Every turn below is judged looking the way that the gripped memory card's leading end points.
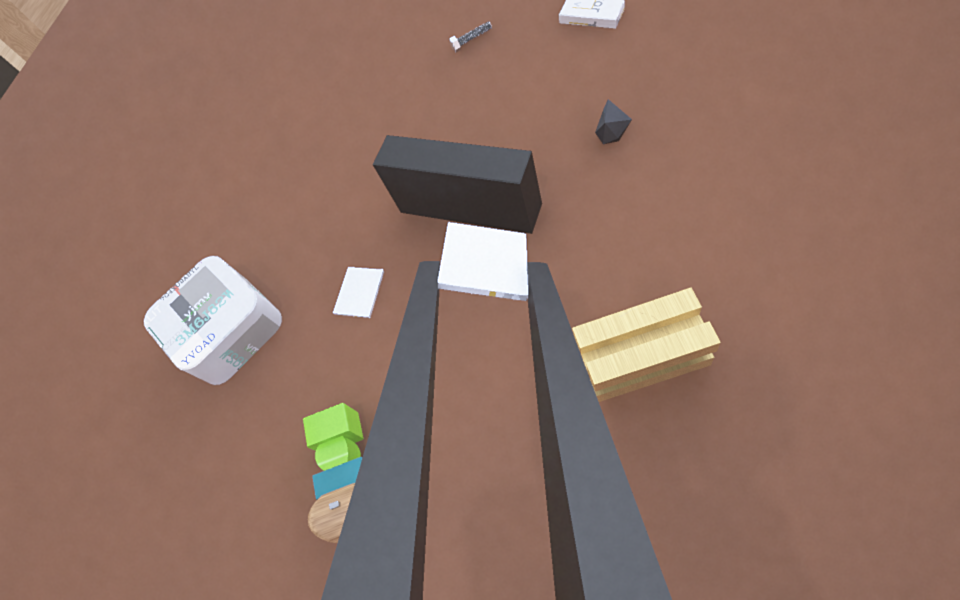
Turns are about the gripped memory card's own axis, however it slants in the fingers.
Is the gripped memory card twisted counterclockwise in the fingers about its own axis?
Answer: no
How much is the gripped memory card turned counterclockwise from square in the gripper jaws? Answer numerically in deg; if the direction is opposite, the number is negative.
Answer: -7.0
